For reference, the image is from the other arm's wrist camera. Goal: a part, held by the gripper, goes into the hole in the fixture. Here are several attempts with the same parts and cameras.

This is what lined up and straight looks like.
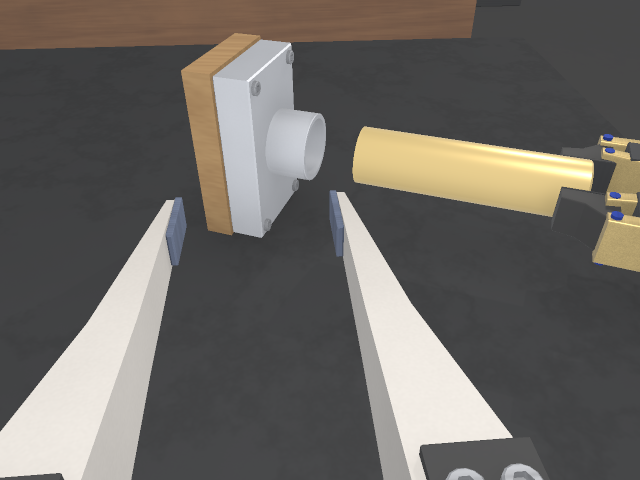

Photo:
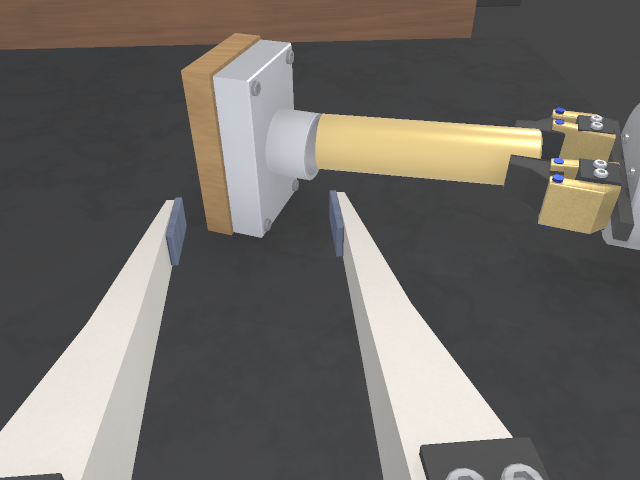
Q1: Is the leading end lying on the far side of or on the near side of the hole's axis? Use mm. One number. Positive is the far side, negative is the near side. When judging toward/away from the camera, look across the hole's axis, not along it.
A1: 3

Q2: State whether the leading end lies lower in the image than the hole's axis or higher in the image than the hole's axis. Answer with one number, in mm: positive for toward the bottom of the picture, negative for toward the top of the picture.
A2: -4
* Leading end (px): [321, 141]

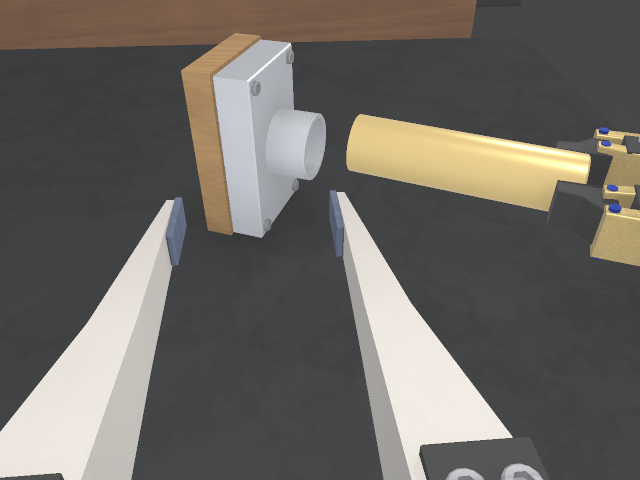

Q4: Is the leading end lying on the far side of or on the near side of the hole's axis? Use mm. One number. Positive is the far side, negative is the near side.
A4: -3

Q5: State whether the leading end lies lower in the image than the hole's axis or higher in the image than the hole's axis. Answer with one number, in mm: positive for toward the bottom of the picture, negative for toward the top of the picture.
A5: -6
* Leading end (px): [355, 142]

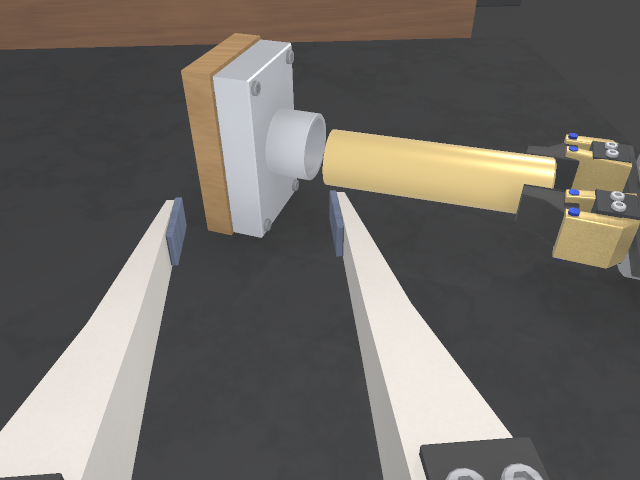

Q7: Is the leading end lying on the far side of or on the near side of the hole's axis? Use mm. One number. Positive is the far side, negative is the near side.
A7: -2

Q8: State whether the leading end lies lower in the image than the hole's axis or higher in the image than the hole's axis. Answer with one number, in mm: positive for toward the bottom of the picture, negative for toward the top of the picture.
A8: 4
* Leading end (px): [330, 157]
